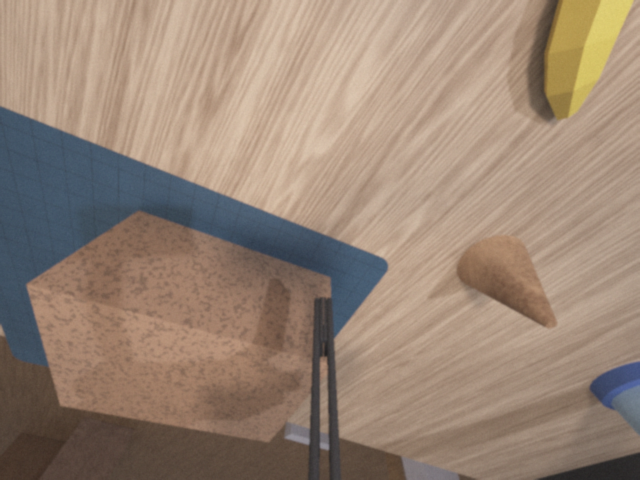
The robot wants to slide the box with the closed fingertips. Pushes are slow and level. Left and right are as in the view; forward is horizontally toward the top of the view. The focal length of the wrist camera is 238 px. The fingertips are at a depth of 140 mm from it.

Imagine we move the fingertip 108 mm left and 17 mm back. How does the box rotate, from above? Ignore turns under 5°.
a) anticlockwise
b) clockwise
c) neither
a

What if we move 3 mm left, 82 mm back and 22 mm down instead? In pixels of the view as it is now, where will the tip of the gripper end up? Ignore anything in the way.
(318, 353)

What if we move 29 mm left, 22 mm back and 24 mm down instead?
(282, 301)
